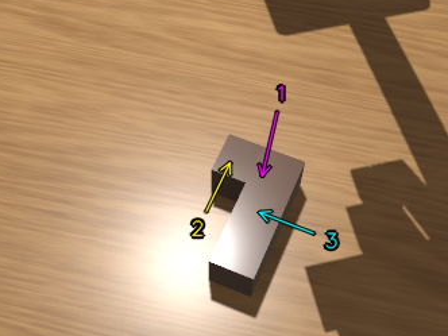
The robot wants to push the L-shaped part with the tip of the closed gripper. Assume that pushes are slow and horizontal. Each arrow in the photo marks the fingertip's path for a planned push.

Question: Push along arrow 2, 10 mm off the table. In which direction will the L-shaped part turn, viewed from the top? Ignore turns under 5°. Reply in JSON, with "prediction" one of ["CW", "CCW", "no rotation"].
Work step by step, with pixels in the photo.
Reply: The push goes from (206, 211) to (230, 162).
In the photo, it goes mostly up.
The center of mass is at (252, 209).
The push's line passes left of the center of mass.
Pushing up, left of the center of mass, turns it clockwise.
Answer: {"prediction": "CW"}
